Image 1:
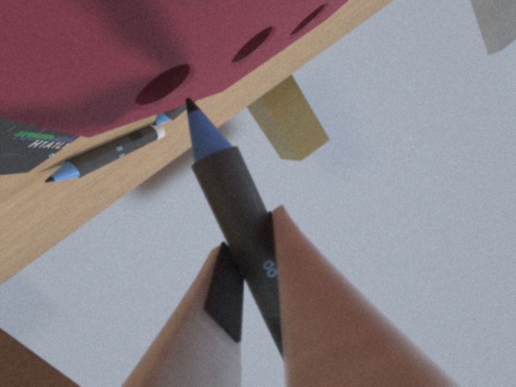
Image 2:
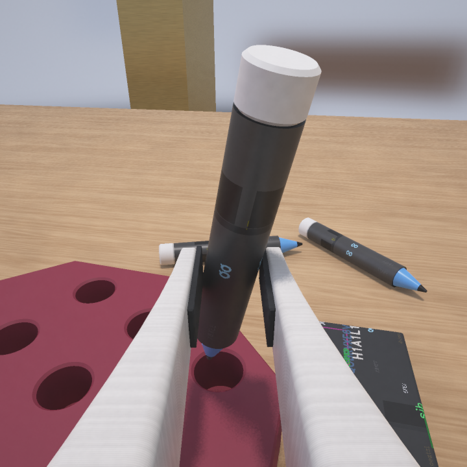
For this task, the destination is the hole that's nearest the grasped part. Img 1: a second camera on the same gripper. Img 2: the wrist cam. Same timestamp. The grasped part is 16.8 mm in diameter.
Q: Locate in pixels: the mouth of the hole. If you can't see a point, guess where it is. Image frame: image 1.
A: (166, 88)
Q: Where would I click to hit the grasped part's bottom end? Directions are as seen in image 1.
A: (187, 98)
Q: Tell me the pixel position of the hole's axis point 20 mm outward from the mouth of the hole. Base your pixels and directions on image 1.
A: (205, 141)
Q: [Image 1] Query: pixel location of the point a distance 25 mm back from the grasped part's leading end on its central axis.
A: (220, 169)
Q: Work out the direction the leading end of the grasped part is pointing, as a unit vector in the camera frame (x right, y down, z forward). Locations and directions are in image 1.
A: [-0.41, -0.91, -0.07]
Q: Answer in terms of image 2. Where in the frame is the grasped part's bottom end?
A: (209, 358)
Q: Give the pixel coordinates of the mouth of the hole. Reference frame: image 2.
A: (218, 368)
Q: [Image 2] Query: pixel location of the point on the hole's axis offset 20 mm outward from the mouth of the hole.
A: (217, 332)
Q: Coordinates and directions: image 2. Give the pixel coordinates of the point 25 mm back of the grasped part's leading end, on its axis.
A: (218, 321)
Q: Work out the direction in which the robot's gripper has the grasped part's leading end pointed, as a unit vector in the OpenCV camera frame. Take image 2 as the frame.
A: [-0.17, 0.75, 0.64]
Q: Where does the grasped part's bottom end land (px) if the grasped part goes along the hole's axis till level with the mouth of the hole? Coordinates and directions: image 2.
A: (209, 368)
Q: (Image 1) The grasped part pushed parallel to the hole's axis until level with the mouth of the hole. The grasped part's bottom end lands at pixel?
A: (174, 81)
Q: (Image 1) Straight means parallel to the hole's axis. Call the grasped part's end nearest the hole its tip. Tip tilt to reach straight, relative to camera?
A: 9.9° toward the camera.
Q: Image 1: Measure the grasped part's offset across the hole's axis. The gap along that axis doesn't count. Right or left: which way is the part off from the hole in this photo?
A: It's off to the right.
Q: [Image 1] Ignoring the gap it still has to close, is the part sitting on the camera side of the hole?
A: Yes
